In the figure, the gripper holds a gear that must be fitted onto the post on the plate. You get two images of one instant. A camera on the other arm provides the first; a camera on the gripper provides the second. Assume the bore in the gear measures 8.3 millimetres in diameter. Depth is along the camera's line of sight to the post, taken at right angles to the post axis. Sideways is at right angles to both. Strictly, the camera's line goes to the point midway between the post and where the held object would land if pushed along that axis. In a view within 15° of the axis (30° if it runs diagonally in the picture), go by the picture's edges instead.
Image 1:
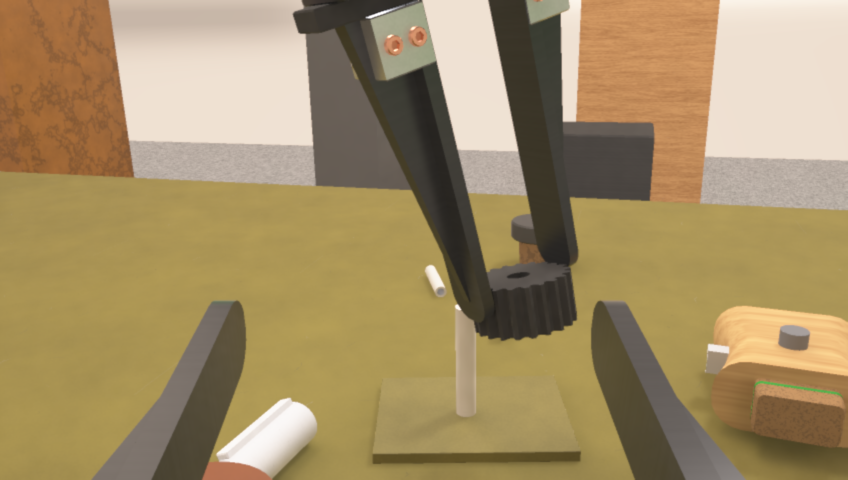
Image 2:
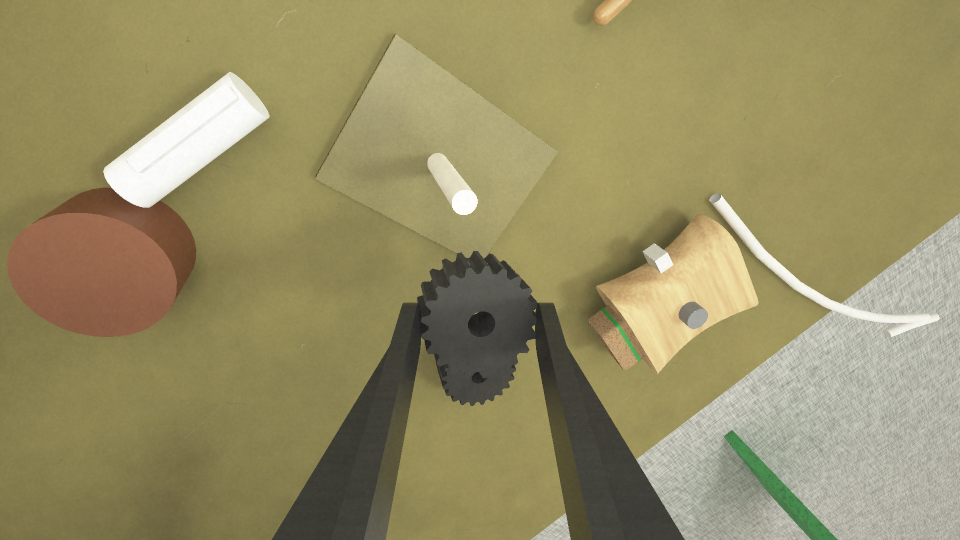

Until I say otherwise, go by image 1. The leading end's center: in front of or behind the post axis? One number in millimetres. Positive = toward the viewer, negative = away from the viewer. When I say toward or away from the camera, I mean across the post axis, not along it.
+25
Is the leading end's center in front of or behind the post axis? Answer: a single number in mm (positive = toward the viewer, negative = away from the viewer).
+25
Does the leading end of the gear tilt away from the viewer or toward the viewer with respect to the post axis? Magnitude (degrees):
6° toward
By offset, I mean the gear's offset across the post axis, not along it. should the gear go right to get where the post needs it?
no
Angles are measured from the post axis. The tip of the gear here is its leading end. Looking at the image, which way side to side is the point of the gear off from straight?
Right
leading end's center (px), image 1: (525, 322)
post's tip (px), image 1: (465, 306)
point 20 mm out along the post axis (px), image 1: (465, 258)
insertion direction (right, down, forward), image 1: [0.02, 0.95, 0.30]
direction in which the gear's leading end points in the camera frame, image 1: [0.17, 0.97, 0.18]
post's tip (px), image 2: (464, 202)
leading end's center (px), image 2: (471, 303)
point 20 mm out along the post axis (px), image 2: (481, 226)
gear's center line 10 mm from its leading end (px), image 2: (476, 314)
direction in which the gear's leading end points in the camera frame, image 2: [-0.19, -0.28, 0.94]
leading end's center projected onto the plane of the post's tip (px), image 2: (467, 296)
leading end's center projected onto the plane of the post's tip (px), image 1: (525, 335)
